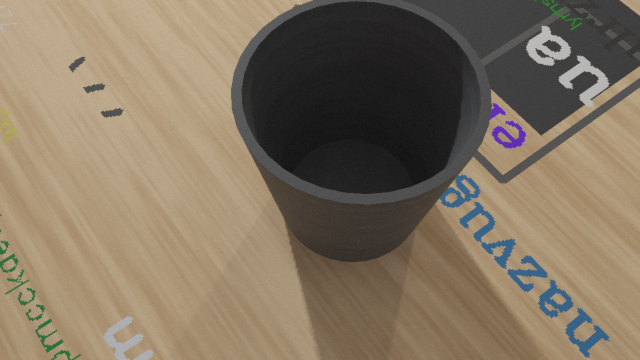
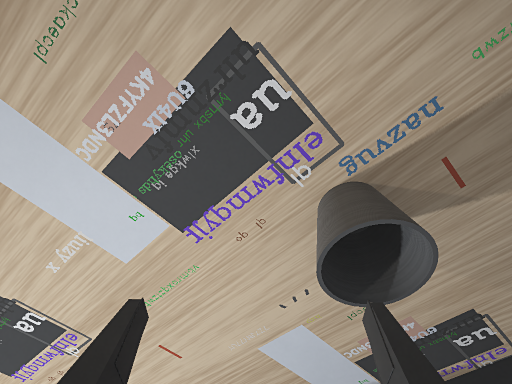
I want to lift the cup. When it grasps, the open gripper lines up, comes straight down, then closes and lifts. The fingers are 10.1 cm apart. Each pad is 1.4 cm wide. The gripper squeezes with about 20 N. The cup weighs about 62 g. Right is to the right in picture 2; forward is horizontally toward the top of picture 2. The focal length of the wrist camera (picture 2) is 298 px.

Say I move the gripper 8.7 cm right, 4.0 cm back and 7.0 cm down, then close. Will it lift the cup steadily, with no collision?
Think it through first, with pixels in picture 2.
Open fingertips: [306, 264] and [445, 266]
Their height above the table: 7.2 cm
Way in: clear.
The fingers overlap it by 0.3 cm from their tips.
Width at the pads: 8.4 cm
Once gripped, the pads press on it head-on.
Weight: about 62 g
Center of mass: [359, 232], 0.2 cm horizontally from the middle of where it's gripped
The pads can hold that.
Answer: Yes.
